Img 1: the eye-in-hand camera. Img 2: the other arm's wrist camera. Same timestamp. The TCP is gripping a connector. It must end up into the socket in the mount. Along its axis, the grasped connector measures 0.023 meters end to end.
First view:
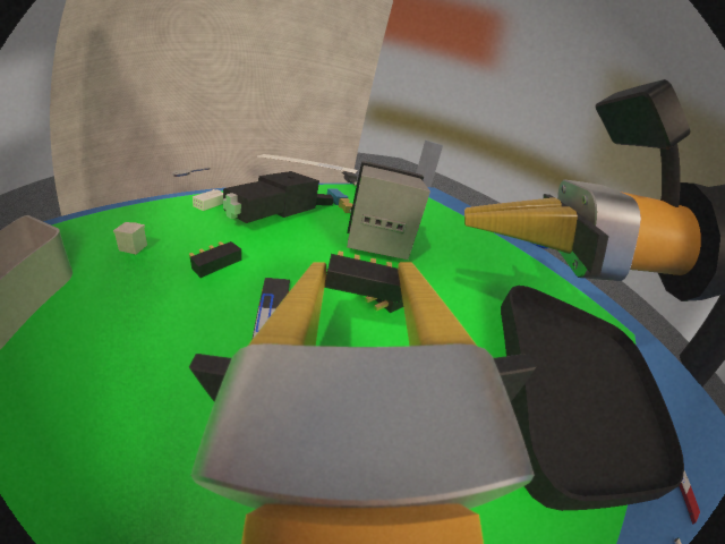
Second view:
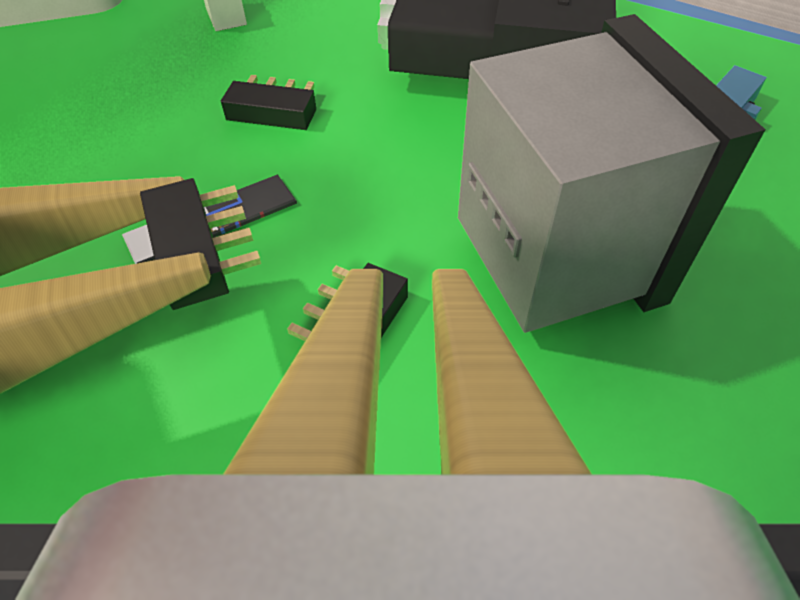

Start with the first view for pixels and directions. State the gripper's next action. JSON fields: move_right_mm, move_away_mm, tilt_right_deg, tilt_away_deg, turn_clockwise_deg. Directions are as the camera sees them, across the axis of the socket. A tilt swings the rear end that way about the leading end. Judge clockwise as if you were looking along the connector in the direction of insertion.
{"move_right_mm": 11.3, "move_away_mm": 7.7, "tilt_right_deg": -2, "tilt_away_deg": -1, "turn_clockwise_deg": -3}
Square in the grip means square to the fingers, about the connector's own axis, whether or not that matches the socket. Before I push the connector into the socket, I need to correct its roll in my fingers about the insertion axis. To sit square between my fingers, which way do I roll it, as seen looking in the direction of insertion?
Counterclockwise
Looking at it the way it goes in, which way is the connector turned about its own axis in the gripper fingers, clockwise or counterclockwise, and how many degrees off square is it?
14° clockwise
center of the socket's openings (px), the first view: (383, 223)
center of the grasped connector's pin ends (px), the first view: (364, 258)
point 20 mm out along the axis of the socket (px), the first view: (384, 235)
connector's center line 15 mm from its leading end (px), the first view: (365, 276)
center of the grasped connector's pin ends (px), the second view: (247, 223)
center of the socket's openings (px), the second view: (490, 208)
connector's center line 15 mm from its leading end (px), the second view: (188, 239)
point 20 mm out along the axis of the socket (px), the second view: (421, 227)
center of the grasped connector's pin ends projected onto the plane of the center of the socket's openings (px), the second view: (472, 165)
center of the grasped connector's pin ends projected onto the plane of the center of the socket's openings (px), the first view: (367, 214)
